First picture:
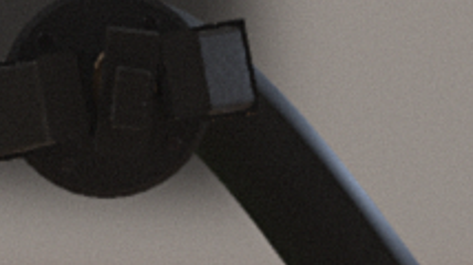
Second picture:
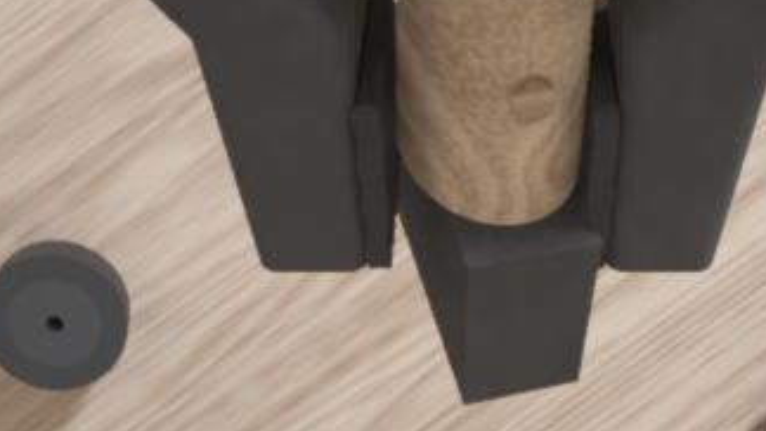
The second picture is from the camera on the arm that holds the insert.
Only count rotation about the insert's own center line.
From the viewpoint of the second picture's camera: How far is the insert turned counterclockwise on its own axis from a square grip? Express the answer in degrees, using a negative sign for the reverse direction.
16.2

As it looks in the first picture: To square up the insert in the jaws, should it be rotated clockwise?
No

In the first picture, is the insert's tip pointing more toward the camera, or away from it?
Toward

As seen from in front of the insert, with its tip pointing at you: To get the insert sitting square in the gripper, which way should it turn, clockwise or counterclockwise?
Counterclockwise

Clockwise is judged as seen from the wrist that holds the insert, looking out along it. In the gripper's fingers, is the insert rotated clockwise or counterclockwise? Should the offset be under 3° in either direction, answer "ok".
Counterclockwise
